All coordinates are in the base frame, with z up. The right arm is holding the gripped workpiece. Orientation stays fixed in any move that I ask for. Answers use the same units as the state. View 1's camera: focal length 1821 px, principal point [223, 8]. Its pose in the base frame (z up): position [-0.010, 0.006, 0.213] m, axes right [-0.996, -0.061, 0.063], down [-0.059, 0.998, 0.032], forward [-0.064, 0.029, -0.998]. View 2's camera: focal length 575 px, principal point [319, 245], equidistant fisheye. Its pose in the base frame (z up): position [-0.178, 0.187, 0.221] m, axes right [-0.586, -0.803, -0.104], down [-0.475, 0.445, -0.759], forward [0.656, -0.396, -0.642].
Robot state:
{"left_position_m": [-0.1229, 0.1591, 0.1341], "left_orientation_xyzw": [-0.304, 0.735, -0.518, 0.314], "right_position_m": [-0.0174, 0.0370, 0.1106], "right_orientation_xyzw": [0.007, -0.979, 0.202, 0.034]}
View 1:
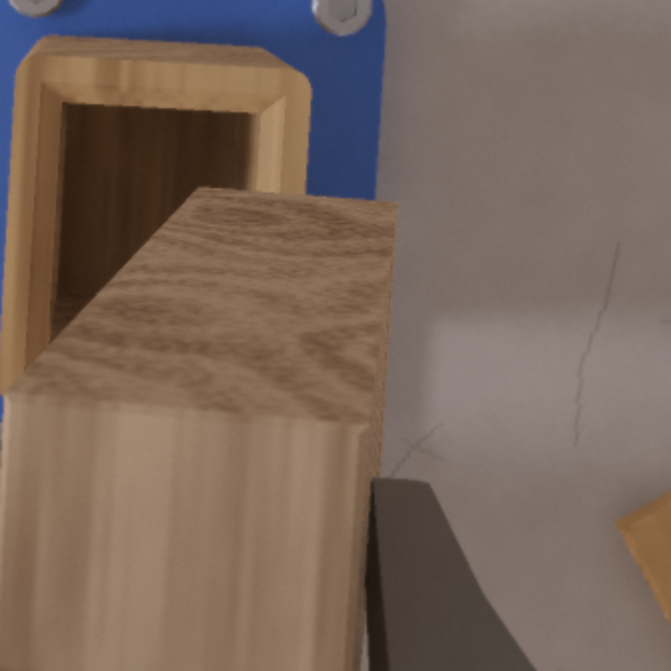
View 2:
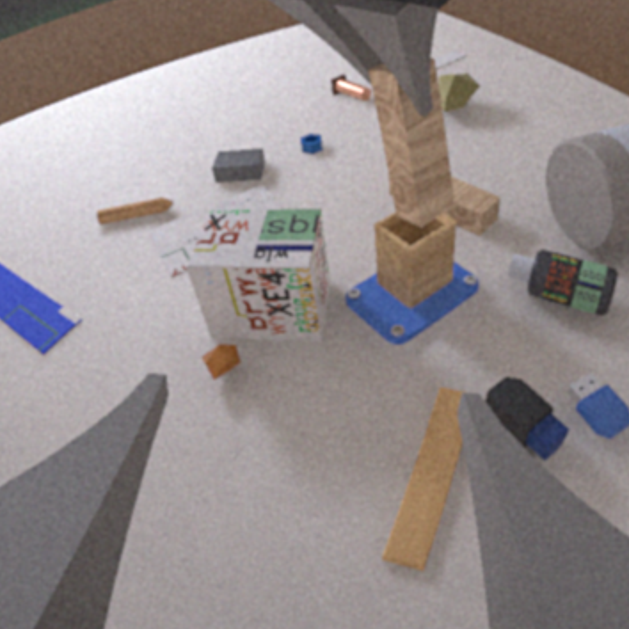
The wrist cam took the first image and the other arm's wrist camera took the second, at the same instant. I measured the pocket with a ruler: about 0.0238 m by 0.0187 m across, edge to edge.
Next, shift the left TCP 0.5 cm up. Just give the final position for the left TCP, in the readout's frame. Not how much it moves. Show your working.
Now at [-0.1229, 0.1591, 0.1341]
Move by [0.0000, 0.0000, 0.0050]
x: -0.1229 + 0.0000 = -0.1229
y: 0.1591 + 0.0000 = 0.1591
z: 0.1341 + 0.0050 = 0.1391
Answer: [-0.1229, 0.1591, 0.1391]

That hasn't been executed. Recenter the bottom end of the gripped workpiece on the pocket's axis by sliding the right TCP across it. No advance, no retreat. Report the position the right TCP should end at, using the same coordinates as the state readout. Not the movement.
[-0.0060, 0.0328, 0.1106]

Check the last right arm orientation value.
[0.007, -0.979, 0.202, 0.034]
